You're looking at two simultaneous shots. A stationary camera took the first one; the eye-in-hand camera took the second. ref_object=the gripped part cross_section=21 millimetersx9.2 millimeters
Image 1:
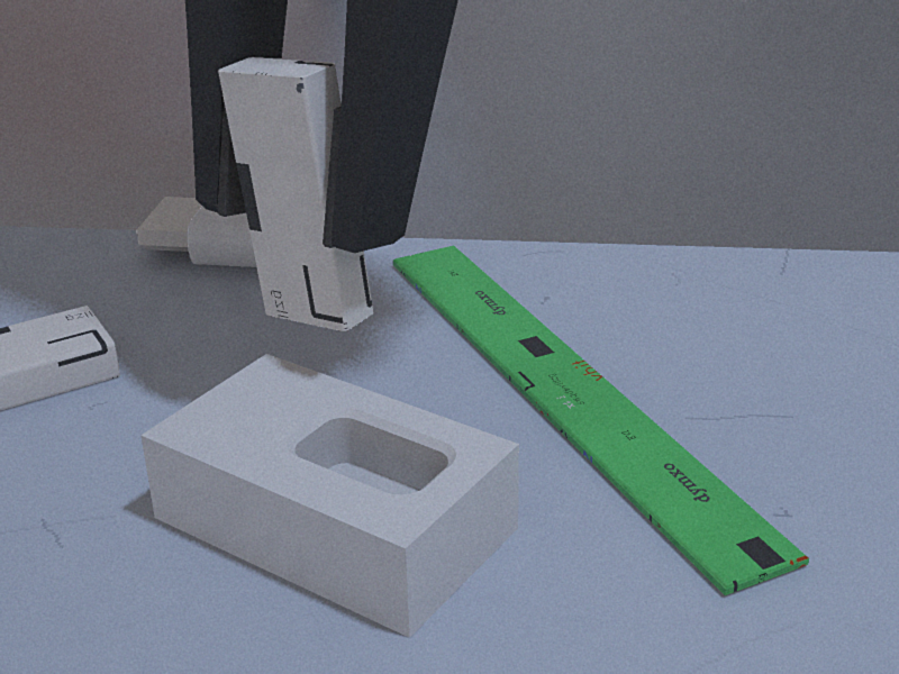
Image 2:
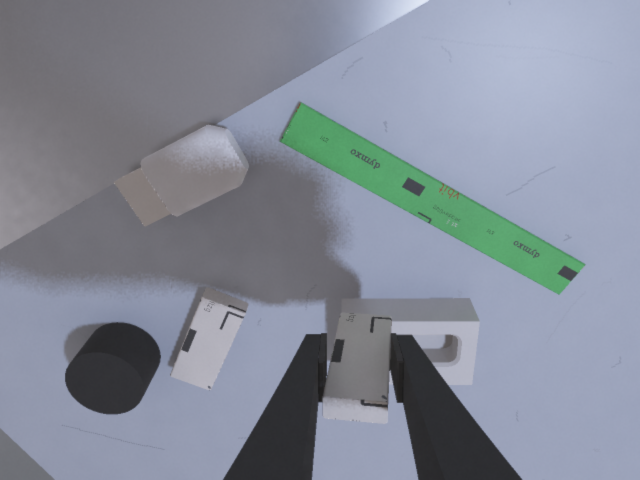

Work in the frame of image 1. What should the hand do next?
Tilt the gripped part's back end 5° to the right and 4° nearer to the camera, pivoting on its tip. Shift the gripped part 7.7 mm to the right and 33.7 mm nearer to the camera. Then push it straight in.
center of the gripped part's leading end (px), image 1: [319, 314]
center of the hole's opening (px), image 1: [370, 448]
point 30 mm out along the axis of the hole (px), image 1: [361, 298]
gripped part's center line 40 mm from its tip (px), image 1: [284, 115]
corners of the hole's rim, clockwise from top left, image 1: [285, 445], [337, 407], [457, 451], [407, 495]
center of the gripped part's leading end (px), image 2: [365, 323]
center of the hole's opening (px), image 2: [427, 350]
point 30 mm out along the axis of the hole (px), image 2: [439, 399]
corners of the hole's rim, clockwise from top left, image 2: [397, 336], [459, 336], [456, 364], [396, 364]
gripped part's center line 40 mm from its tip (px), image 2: [357, 391]
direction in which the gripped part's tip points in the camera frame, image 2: [0.13, -0.41, 0.90]
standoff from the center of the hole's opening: 9.4 mm
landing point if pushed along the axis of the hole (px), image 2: [364, 310]
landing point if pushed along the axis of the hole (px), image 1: [322, 355]
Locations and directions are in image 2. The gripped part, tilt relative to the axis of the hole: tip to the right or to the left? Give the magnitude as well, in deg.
right, 6°
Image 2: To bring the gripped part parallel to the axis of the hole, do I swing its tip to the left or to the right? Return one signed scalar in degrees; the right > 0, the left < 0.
-6
